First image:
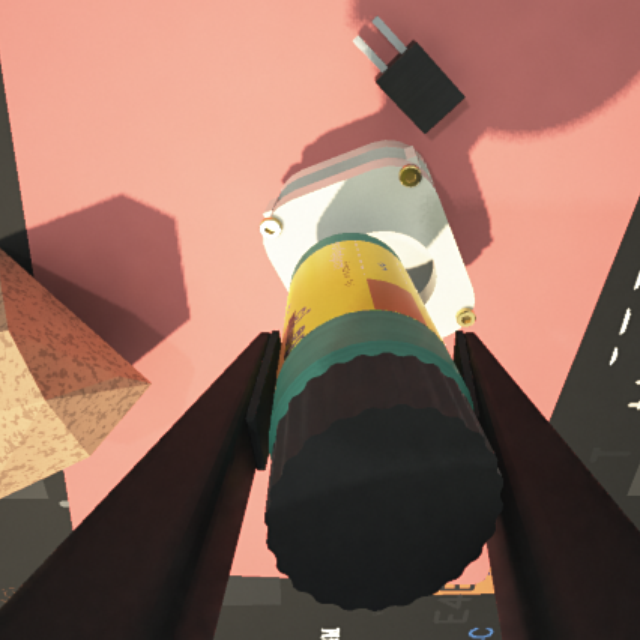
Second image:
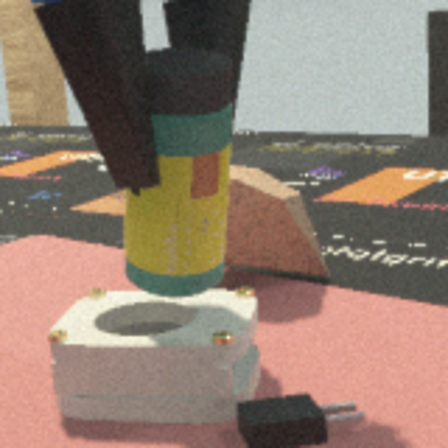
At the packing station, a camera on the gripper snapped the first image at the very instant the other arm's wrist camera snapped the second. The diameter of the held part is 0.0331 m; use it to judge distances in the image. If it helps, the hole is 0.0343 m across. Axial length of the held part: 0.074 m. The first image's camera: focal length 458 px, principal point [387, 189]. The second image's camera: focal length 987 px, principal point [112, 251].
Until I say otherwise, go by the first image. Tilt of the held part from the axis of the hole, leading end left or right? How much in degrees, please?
Left, 6°

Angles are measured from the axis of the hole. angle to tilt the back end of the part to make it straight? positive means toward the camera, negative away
-11°

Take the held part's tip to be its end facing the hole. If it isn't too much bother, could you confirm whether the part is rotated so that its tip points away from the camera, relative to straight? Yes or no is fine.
Yes

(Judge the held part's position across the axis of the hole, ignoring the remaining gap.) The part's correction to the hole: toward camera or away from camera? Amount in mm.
Away from camera, 6.1 mm.

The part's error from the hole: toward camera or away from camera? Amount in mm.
Toward camera, 6.1 mm.

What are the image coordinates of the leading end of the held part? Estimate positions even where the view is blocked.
[348, 286]

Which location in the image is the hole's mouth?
[383, 279]

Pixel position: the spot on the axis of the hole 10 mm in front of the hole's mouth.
[384, 298]

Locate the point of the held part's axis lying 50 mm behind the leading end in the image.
[368, 396]

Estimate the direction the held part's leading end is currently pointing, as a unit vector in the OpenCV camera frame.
[-0.15, -0.19, 0.97]

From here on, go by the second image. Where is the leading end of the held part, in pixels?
[173, 276]

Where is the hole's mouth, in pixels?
[144, 317]

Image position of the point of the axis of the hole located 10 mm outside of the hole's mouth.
[141, 289]

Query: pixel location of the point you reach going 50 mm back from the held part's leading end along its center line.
[178, 136]

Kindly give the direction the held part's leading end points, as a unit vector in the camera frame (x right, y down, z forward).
[0.00, 0.89, 0.45]

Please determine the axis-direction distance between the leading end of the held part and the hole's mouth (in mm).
12.2 mm

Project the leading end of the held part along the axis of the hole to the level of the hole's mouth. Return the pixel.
[176, 310]

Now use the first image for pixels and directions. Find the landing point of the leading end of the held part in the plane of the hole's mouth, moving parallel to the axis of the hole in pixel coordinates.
[350, 263]

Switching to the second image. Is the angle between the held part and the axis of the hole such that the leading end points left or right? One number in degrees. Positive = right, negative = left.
-6

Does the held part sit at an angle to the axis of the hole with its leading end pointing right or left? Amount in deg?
Left, 6°

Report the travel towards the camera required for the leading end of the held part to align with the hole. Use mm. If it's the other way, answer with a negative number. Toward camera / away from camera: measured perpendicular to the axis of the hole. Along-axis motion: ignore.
4.6
